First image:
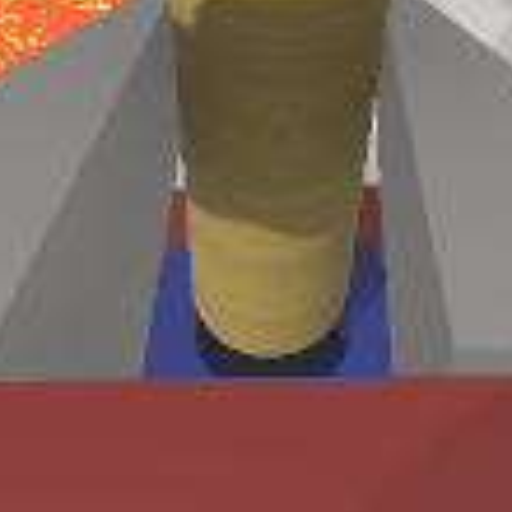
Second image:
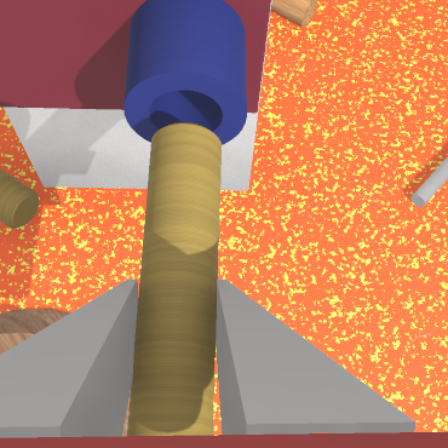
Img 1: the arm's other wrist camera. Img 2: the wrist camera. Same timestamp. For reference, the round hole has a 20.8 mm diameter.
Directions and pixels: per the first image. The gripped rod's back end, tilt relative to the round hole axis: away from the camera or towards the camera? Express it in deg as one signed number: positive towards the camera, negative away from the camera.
0
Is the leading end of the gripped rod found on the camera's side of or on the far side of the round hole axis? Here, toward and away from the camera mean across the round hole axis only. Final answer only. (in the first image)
Far side
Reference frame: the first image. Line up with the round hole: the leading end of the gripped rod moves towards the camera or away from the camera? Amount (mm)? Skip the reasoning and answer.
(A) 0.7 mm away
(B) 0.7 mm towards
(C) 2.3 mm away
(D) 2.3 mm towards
D
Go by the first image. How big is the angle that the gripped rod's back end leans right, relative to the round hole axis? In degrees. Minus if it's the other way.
1
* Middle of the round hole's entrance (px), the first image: (273, 323)
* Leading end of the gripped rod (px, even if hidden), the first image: (270, 287)
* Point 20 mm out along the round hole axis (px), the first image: (273, 262)
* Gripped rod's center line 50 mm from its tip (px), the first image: (277, 93)
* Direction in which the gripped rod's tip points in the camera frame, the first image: [-0.10, 0.54, 0.84]
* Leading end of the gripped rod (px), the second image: (186, 139)
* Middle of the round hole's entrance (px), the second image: (185, 115)
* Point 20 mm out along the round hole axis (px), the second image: (183, 176)
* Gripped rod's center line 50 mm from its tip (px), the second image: (177, 307)
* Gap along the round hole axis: 6.5 mm
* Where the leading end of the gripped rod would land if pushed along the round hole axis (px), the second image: (187, 120)
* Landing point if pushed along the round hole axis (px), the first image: (270, 307)
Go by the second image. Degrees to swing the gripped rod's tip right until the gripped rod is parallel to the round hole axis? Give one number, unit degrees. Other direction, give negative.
-1
